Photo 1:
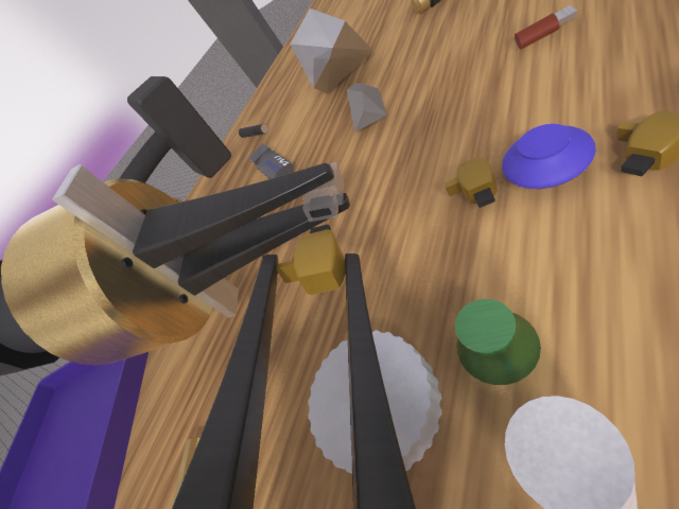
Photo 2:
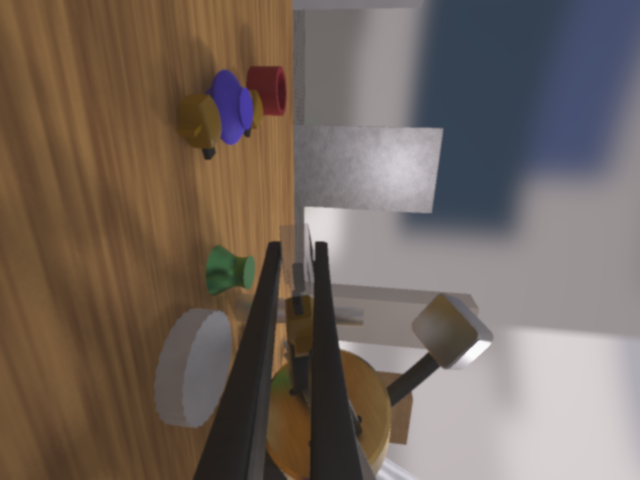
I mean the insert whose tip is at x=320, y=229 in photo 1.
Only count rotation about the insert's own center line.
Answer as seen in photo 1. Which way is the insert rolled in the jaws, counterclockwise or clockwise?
counterclockwise
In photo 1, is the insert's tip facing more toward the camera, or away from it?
away
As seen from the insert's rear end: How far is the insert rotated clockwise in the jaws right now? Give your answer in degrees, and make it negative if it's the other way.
-18
